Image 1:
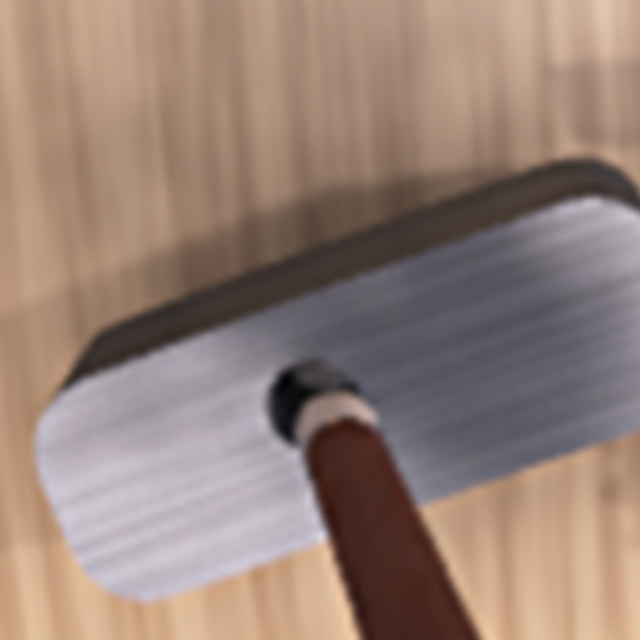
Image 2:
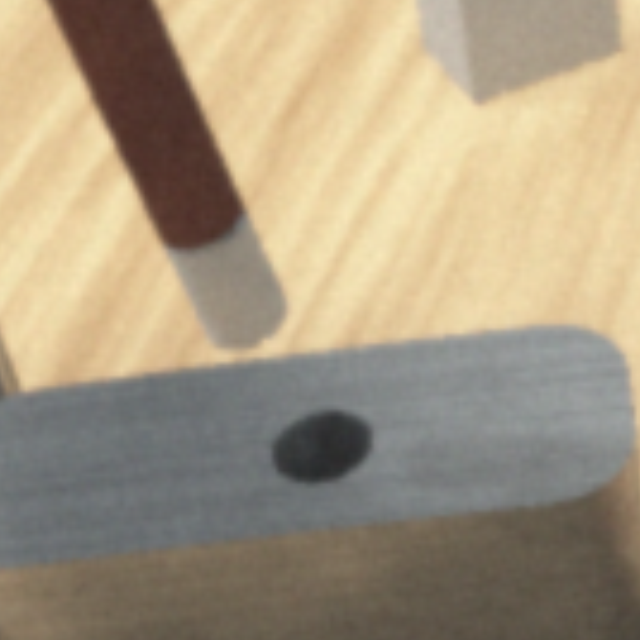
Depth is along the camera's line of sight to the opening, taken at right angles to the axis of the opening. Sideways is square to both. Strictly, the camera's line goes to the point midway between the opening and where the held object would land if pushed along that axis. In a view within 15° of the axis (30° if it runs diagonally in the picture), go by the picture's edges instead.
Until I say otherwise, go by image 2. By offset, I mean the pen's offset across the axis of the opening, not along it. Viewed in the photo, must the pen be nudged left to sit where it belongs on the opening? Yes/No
No

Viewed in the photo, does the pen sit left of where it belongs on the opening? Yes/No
Yes

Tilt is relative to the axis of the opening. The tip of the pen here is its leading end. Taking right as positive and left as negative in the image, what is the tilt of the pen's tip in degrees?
8°

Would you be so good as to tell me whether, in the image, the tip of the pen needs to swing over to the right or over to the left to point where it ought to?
It needs to swing 8° over to the left.

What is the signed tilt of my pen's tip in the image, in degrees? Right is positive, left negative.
8°
